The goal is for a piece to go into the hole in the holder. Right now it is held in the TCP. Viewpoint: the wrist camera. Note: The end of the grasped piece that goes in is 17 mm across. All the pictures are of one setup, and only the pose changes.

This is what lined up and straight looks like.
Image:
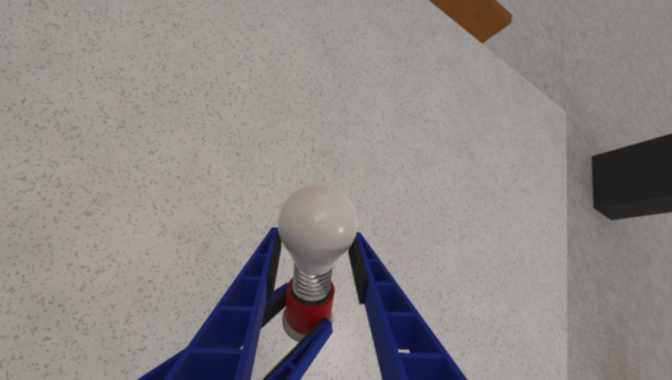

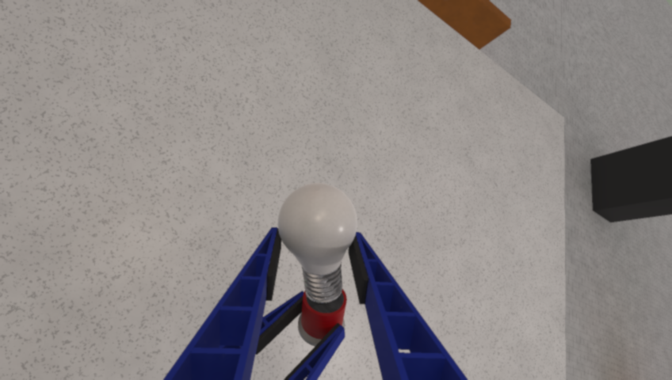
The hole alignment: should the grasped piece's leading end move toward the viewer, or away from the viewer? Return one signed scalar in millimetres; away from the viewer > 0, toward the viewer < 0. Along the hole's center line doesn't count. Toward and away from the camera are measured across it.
+9
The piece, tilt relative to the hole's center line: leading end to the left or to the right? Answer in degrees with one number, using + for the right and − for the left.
+9
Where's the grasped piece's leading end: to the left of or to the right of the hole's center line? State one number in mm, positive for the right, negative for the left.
-1
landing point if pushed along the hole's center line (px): (320, 311)

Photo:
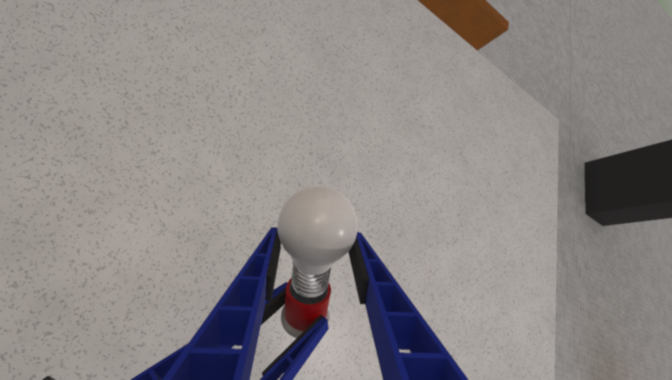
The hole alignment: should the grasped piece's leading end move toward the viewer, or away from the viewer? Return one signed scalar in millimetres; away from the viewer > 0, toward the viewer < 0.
+5
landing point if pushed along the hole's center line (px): (307, 296)

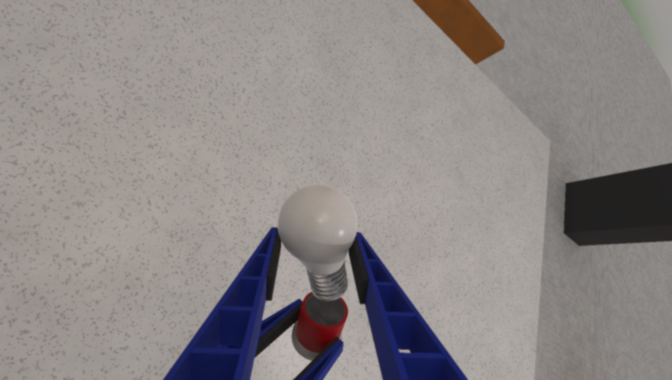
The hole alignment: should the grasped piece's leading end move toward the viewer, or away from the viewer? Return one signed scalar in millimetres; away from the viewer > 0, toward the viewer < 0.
-3
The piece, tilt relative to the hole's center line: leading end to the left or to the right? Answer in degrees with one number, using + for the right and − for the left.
+19
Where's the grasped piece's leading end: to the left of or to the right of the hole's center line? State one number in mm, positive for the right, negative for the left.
-1
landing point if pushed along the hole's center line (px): (325, 302)
